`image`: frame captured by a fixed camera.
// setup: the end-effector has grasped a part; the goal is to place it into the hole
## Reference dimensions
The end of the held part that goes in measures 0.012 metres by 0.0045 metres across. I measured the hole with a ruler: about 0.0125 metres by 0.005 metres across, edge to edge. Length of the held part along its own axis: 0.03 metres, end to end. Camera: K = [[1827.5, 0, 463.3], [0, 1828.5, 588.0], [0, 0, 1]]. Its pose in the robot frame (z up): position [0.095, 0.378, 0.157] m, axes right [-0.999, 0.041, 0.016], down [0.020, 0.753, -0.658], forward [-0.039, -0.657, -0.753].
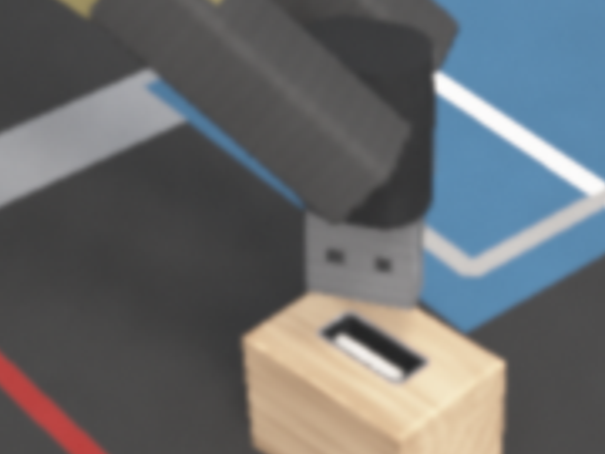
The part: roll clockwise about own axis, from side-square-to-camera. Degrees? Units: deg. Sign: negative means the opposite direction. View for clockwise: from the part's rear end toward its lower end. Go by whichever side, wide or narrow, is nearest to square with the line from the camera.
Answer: 15
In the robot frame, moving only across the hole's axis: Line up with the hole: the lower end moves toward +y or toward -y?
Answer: -y
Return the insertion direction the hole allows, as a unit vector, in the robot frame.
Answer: [0.00, 0.00, -1.00]
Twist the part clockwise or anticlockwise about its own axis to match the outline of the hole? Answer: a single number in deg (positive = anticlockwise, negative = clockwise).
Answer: -29
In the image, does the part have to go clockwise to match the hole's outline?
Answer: Yes.
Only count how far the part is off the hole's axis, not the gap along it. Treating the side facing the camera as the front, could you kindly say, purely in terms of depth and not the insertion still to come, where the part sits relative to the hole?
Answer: In front of it
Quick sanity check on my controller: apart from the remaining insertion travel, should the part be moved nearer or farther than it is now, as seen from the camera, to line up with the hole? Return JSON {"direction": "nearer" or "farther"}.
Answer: {"direction": "farther"}
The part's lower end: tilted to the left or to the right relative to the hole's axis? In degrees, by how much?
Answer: Left, 2 degrees
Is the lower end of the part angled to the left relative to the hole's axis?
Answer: Yes
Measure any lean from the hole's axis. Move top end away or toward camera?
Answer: toward
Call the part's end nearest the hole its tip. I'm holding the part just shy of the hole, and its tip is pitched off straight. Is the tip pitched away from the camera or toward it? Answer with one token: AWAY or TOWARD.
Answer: TOWARD
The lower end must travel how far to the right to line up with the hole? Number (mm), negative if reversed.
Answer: 0.7
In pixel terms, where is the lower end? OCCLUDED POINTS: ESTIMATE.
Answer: x=364, y=291
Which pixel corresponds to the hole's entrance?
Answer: x=373, y=347
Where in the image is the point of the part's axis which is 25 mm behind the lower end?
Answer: x=365, y=89
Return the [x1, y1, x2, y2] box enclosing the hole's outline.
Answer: [318, 312, 428, 384]
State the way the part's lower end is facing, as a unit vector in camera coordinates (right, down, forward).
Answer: [-0.04, 0.68, 0.73]
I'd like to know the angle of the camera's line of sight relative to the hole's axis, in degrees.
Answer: 49 degrees
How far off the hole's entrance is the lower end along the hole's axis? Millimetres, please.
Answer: 10.0 mm
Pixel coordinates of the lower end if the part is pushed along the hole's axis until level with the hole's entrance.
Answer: x=367, y=360
